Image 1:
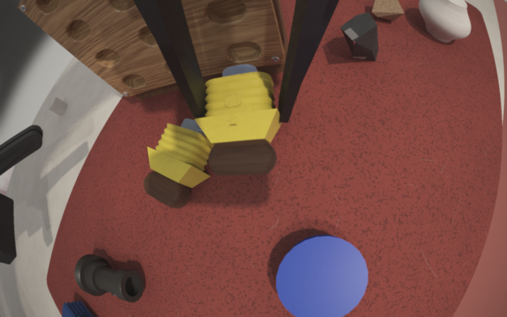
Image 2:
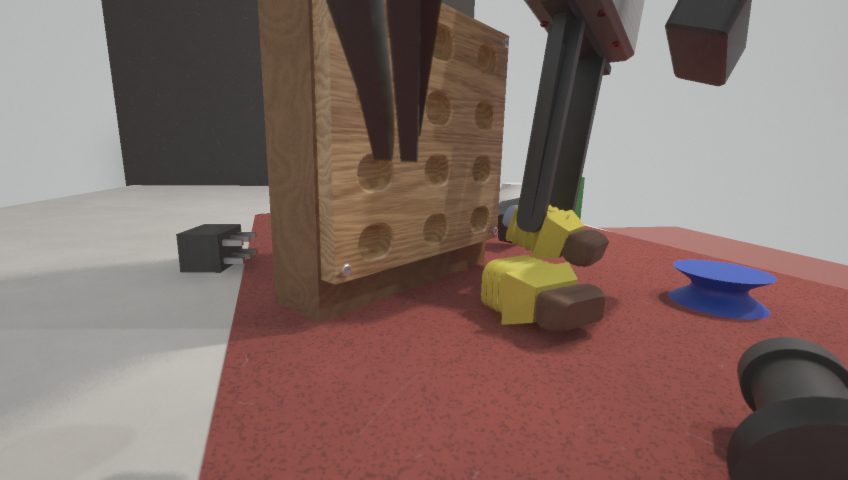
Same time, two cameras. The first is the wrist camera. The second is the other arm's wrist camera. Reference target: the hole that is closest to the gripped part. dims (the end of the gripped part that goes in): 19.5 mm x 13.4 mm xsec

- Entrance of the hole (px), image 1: x=243, y=52
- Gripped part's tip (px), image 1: x=239, y=70
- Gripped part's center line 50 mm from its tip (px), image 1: x=242, y=160
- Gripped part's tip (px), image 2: x=510, y=214
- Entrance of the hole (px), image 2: x=480, y=219
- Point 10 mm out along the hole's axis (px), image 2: x=493, y=221
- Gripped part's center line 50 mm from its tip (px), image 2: x=587, y=247
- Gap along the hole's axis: 21.1 mm
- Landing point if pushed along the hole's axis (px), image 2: x=481, y=211
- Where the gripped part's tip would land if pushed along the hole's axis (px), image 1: x=242, y=46
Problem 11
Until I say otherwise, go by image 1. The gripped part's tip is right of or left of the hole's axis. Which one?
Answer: Left
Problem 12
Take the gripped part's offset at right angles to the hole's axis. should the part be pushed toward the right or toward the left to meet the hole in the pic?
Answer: toward the right
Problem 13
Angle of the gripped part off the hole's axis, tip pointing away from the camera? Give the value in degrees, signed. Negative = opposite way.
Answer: -14
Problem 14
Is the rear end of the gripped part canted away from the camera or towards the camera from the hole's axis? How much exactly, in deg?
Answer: Away, 14°
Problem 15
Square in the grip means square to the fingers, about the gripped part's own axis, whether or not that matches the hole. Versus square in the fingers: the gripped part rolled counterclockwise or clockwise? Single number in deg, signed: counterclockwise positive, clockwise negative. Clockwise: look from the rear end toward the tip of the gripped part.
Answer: 14
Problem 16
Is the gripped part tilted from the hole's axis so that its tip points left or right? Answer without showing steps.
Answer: Left
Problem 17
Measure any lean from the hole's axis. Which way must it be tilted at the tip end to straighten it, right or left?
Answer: right
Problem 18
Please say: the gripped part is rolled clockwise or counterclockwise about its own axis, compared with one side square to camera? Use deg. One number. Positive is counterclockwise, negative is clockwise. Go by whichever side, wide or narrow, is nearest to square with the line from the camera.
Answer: 17
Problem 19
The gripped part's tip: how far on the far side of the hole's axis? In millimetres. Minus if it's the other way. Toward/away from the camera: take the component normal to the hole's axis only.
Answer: -5.6
